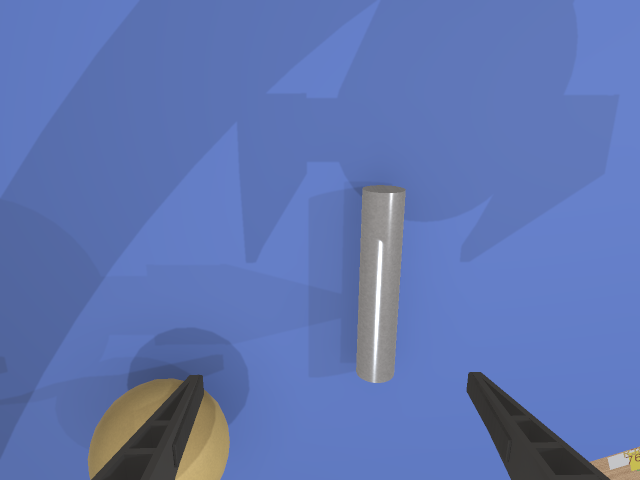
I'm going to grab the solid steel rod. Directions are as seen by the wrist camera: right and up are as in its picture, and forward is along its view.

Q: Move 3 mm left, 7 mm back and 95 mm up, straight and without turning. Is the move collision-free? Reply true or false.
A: true

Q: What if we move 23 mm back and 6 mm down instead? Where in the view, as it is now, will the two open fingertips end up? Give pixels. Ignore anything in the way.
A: (184, 428) and (490, 424)

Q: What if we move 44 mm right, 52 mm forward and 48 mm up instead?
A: (324, 247) and (522, 246)
